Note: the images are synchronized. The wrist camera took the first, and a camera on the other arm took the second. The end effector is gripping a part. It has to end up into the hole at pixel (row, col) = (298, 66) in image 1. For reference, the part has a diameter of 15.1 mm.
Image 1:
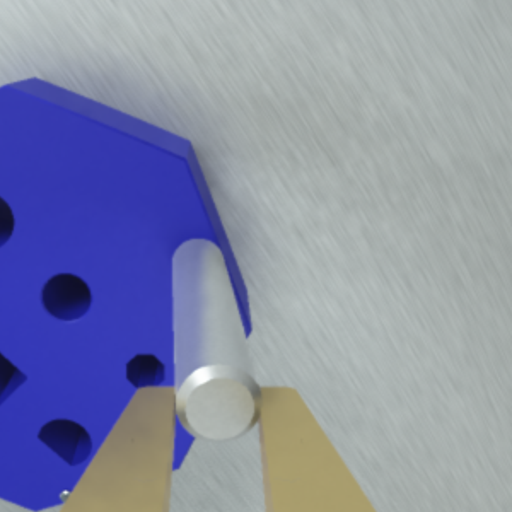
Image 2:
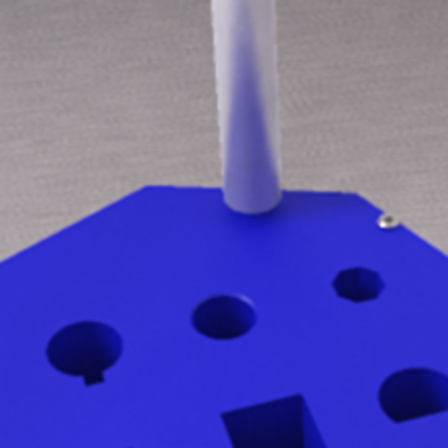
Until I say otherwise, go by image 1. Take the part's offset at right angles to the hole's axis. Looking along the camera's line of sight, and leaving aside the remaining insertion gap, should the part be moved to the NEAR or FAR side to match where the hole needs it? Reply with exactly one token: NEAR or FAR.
FAR

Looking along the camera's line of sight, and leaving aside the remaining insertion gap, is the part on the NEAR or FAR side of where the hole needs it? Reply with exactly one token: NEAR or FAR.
NEAR

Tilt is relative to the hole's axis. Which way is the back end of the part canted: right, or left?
It's canted right.

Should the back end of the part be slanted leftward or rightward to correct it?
It should be slanted leftward.

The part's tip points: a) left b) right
a

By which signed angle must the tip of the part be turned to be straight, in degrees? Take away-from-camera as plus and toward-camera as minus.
-3°

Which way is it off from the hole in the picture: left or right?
Right

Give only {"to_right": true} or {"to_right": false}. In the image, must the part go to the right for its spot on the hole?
{"to_right": false}

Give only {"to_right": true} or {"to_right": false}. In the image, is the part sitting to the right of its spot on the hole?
{"to_right": true}
